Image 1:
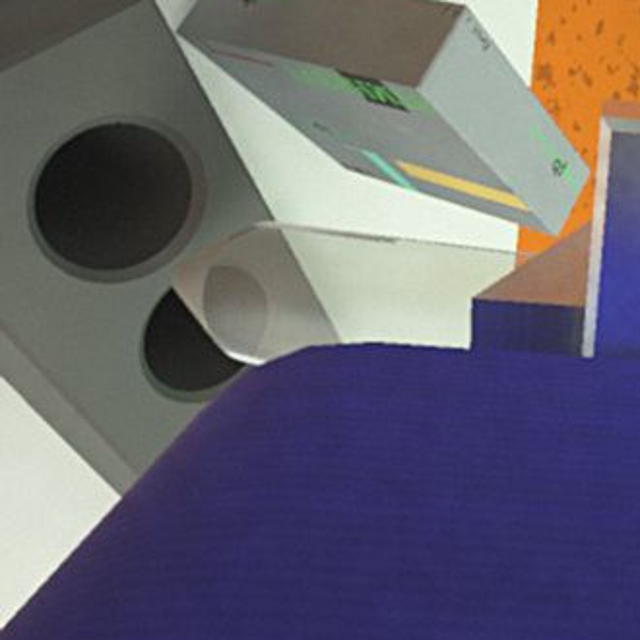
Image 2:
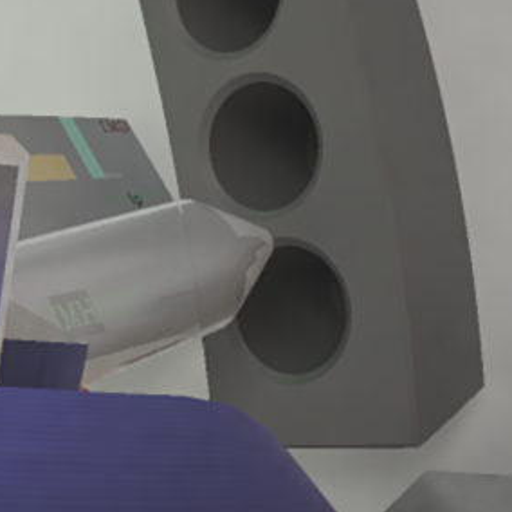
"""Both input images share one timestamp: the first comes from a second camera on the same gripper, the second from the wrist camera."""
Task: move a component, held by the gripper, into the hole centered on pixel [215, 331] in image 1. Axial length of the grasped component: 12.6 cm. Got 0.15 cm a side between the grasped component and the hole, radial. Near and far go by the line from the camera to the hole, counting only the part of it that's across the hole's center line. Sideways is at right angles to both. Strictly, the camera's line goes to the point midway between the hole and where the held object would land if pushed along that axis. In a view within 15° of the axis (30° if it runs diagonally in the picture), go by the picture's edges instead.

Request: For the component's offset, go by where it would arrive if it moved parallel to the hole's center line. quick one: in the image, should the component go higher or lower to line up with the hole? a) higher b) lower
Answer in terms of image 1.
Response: b
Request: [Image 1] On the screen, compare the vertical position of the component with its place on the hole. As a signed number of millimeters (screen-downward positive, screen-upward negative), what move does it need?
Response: +7.1 mm
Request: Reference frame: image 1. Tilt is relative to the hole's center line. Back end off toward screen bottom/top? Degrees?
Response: Toward screen top, 9°
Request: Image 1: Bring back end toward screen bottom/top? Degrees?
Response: Toward screen bottom, 9°
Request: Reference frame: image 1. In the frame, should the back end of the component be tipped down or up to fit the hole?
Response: down
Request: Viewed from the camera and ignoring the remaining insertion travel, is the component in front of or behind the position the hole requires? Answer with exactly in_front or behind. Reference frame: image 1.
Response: in_front
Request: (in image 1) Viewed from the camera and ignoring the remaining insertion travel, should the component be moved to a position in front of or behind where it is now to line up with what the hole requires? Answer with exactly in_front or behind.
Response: behind
